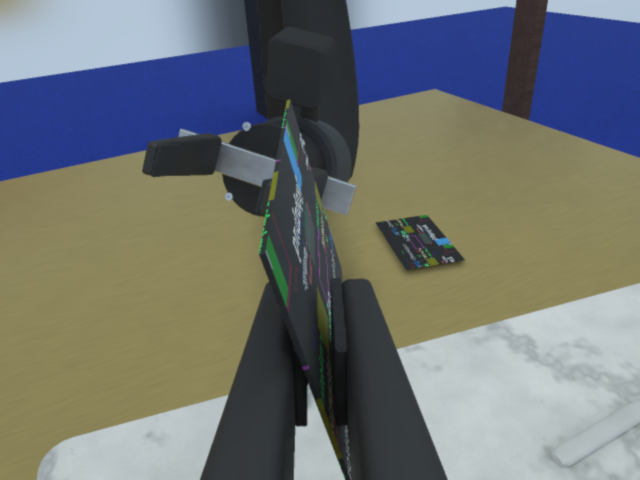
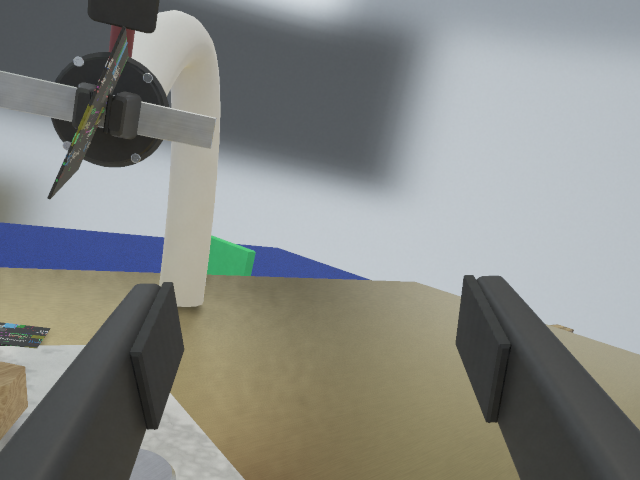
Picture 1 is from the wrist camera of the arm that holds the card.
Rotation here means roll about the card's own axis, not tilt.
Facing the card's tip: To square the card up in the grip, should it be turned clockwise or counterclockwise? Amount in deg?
15° counterclockwise
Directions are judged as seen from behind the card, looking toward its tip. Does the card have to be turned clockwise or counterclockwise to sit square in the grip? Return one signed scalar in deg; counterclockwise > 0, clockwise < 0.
-15
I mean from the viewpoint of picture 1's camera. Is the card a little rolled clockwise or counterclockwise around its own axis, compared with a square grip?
counterclockwise
